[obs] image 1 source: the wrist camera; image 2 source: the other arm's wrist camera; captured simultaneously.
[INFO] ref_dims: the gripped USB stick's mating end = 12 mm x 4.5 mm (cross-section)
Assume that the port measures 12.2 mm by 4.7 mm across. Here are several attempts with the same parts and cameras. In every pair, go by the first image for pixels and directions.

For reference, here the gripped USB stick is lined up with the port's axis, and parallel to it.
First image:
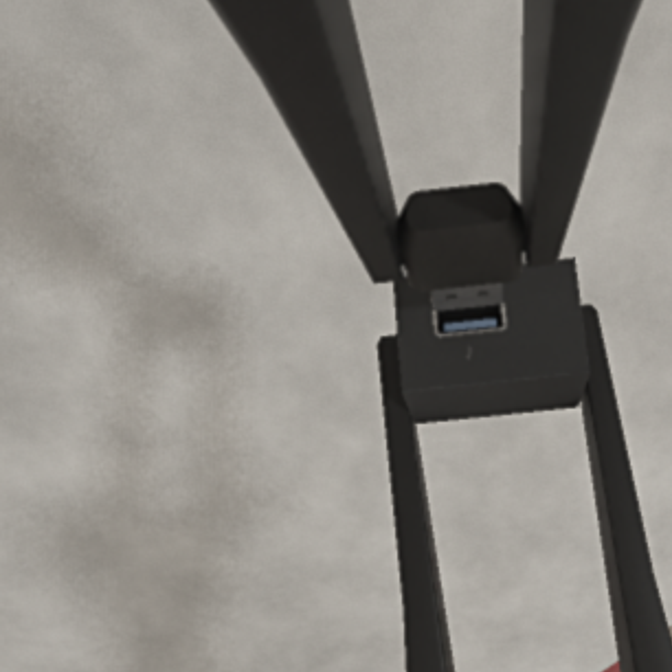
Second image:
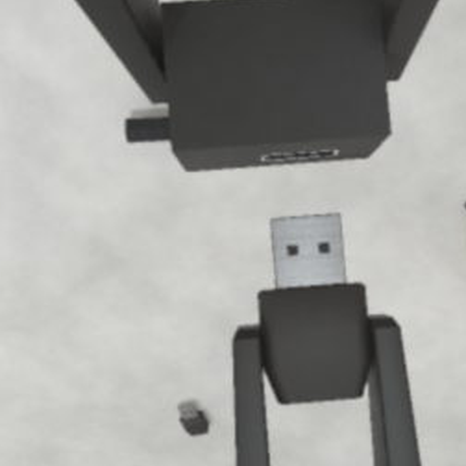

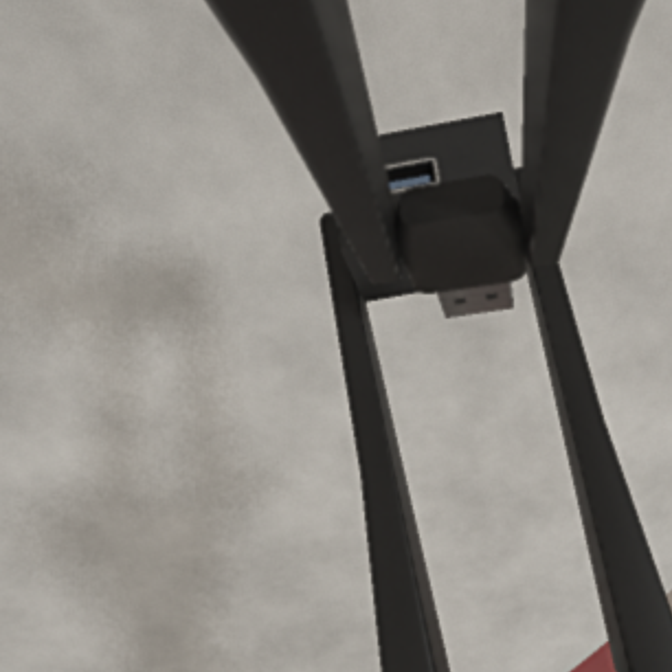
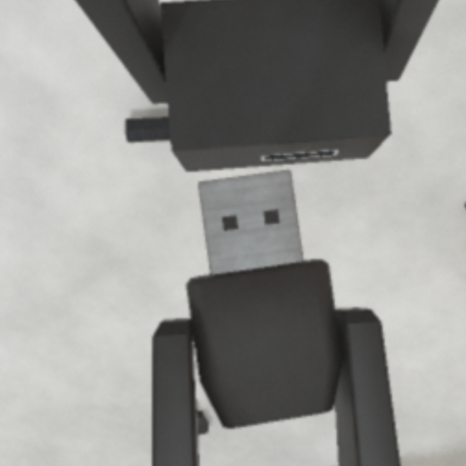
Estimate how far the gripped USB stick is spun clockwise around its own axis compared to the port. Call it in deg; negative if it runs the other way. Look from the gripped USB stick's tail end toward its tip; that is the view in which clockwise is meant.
4

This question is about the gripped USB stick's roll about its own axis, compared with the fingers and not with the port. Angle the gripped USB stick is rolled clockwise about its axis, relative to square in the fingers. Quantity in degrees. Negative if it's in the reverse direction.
0

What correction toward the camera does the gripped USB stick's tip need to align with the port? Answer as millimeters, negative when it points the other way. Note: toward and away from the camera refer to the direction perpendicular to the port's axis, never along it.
-31.2

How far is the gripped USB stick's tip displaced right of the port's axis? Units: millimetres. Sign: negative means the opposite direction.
8.9

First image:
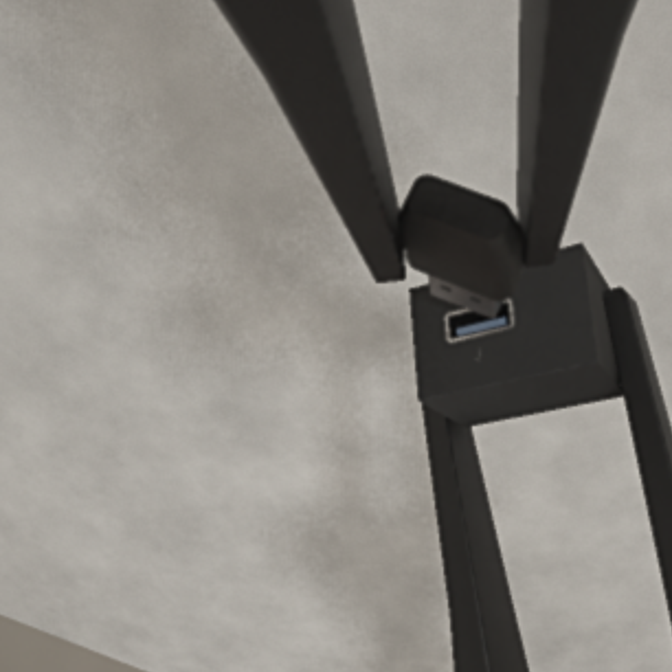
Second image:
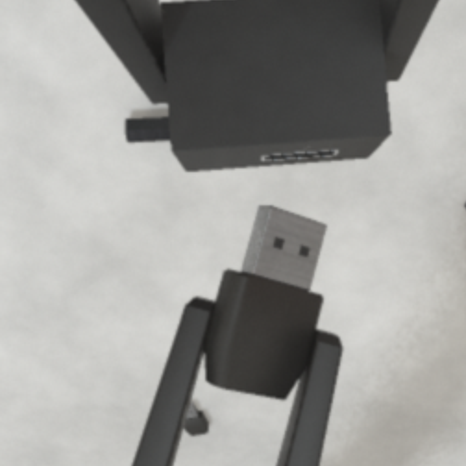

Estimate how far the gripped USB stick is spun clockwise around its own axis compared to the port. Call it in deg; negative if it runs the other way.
29

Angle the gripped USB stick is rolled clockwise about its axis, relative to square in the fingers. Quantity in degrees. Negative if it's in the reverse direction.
29

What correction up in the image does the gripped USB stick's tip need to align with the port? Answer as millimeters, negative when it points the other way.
-0.8

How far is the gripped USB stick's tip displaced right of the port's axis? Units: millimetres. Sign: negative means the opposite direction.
1.8
